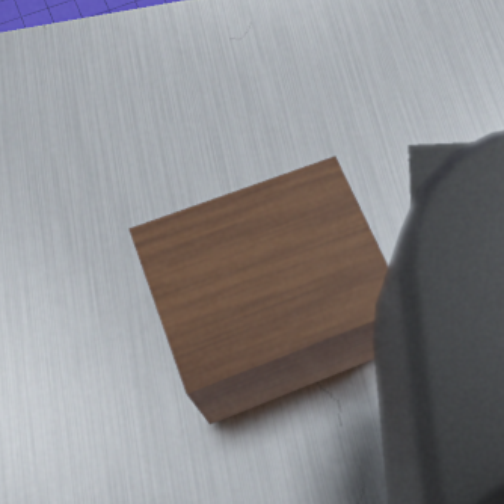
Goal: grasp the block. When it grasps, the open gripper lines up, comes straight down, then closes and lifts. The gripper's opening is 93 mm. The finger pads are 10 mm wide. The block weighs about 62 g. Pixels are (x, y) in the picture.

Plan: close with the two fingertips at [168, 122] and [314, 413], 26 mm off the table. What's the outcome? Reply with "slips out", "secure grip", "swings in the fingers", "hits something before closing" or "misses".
secure grip
